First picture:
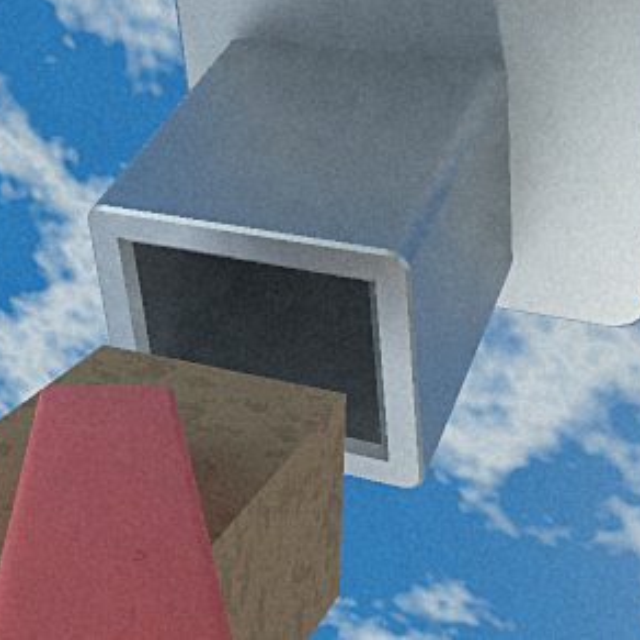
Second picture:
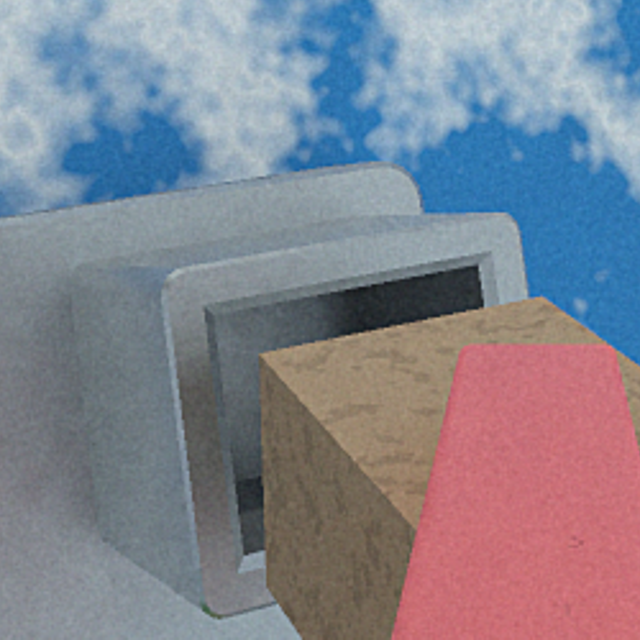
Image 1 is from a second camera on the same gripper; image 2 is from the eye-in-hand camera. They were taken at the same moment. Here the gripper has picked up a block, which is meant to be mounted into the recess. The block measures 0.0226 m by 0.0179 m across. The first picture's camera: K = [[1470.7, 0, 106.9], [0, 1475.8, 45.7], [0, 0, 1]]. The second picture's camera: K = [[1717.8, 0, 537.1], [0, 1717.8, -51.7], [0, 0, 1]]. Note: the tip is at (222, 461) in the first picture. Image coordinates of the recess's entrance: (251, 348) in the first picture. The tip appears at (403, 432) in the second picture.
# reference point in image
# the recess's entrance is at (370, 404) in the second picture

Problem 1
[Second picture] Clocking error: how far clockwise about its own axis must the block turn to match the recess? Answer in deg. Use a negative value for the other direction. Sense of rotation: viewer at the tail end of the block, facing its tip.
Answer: 0.0

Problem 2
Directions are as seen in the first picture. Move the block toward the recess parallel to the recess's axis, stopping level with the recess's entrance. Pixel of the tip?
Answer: (283, 354)

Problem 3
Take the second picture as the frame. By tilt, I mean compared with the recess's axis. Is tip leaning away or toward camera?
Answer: toward

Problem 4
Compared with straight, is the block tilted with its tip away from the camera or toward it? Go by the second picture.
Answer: It's tilted with its tip toward the camera.

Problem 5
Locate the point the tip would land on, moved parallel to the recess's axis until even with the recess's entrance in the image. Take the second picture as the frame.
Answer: (334, 413)

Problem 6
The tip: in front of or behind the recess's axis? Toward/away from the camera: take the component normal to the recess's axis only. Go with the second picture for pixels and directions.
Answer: In front

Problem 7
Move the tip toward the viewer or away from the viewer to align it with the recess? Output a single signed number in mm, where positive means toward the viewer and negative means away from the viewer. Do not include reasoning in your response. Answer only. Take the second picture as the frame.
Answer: -3.0

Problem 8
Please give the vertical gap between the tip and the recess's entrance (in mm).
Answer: 15.1 mm

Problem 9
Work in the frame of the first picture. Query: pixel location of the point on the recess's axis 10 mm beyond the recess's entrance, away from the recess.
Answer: (211, 416)

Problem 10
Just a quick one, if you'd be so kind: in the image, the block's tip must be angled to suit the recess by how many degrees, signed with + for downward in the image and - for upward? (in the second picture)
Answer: +16.3°

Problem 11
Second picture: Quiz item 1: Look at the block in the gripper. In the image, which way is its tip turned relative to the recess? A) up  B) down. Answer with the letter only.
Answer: A

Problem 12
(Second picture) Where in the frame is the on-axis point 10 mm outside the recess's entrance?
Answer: (416, 415)

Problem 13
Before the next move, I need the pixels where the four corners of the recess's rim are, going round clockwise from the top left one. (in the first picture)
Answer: (127, 247), (365, 287), (378, 451), (153, 402)
